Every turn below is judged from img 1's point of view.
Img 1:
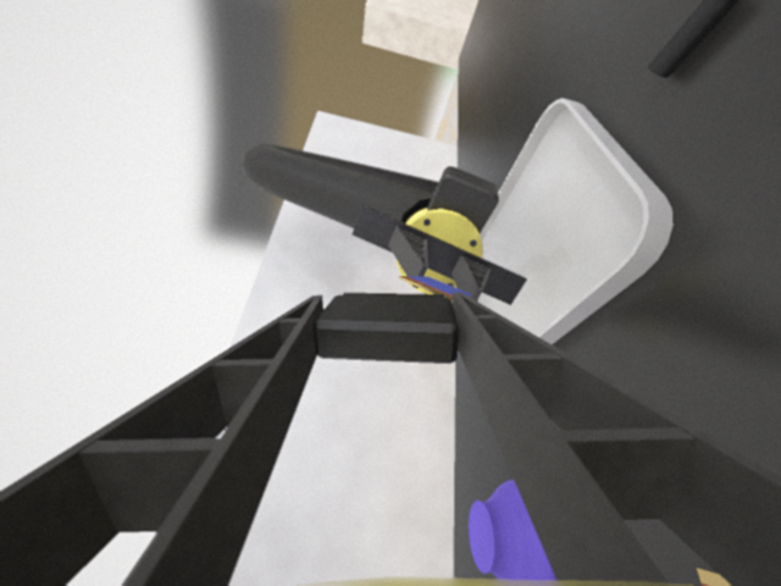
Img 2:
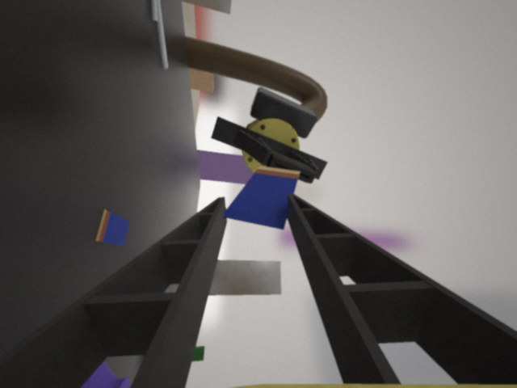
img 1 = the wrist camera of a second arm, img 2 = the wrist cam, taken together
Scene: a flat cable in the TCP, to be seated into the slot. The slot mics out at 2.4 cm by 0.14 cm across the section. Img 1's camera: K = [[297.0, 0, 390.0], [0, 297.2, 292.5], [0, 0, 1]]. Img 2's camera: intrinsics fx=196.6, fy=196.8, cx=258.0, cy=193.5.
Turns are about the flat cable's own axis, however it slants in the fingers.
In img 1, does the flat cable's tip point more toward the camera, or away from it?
Toward
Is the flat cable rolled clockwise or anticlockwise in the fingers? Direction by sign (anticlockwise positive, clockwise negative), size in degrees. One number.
3
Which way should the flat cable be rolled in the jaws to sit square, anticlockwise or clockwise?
Clockwise
